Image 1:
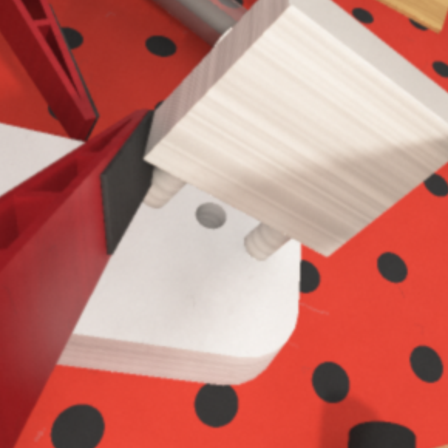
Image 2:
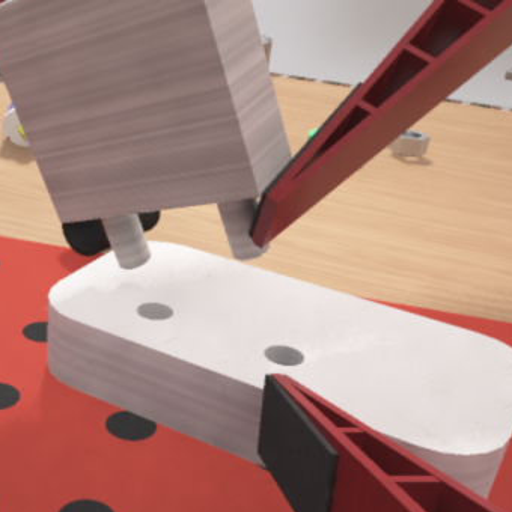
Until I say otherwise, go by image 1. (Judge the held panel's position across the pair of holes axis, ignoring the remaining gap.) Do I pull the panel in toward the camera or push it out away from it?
Push it out away from the camera, 7.1 mm.

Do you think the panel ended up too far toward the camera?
Yes

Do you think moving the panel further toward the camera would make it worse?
Yes

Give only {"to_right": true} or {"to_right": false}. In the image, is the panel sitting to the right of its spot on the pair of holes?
{"to_right": true}

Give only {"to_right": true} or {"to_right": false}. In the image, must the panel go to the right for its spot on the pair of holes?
{"to_right": false}

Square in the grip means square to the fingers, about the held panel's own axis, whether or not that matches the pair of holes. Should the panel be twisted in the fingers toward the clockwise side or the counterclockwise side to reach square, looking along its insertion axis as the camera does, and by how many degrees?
the clockwise side, 4 degrees

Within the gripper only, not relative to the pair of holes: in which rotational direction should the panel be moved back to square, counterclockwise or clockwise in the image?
Clockwise

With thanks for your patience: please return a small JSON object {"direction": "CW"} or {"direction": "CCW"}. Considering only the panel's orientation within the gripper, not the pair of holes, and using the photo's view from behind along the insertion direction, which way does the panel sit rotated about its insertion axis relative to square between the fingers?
{"direction": "CCW"}

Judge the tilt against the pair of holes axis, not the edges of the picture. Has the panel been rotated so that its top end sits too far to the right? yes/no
yes

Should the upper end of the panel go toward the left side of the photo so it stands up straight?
Yes

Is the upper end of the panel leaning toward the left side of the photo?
No

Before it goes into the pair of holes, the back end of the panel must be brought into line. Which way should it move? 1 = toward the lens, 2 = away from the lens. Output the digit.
1

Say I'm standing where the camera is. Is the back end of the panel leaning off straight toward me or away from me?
Away
